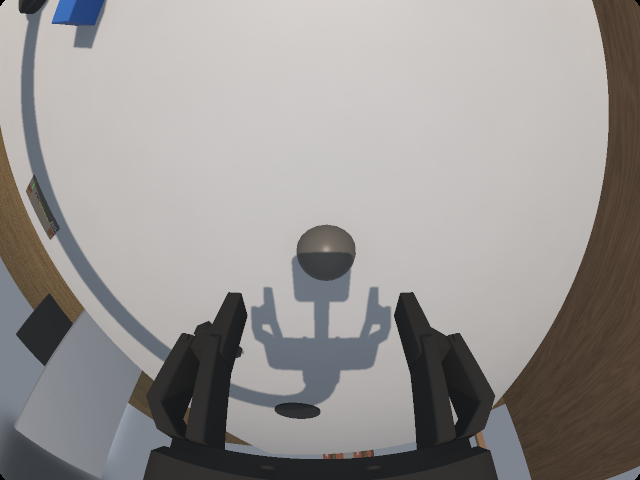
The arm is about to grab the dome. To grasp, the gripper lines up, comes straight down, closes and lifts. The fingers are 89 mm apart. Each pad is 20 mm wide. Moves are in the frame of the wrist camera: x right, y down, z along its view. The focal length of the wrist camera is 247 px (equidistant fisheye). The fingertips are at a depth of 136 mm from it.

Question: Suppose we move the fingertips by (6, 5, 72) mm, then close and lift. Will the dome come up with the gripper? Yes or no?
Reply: No

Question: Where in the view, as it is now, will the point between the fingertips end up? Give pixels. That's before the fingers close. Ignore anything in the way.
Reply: (327, 290)
